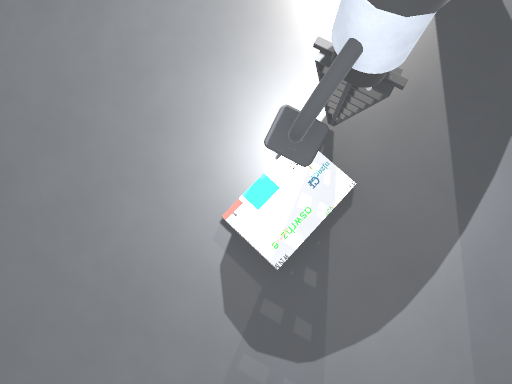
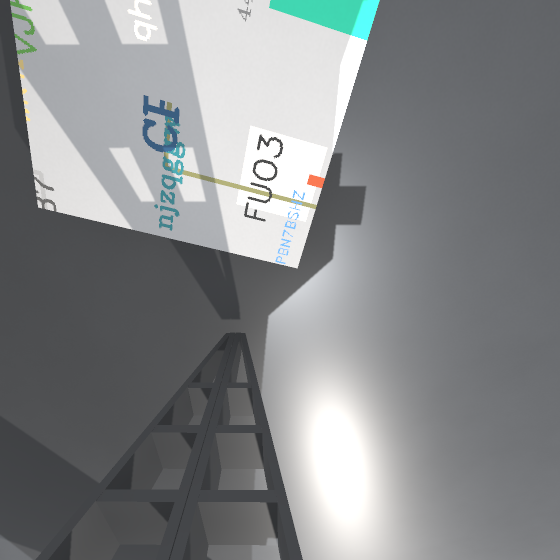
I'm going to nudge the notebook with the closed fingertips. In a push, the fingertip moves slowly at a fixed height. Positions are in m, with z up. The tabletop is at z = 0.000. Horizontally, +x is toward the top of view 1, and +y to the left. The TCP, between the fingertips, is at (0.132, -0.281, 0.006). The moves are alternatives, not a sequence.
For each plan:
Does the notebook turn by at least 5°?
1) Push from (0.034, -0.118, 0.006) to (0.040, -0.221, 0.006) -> Yes.
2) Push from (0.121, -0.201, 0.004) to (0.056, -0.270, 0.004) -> Yes.
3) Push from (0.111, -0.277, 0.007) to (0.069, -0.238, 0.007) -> Yes.
